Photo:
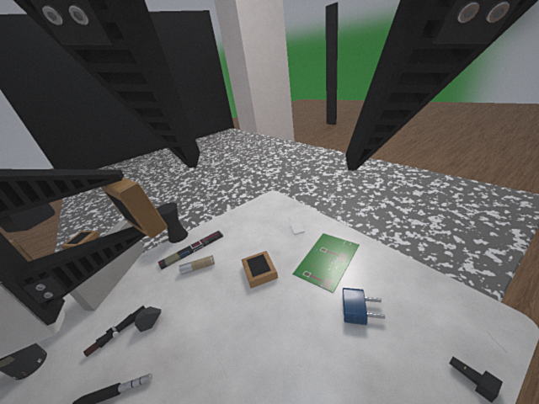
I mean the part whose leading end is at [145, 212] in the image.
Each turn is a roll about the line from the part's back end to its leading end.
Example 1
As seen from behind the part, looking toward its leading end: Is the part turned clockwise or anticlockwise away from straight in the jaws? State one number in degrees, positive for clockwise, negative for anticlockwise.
6
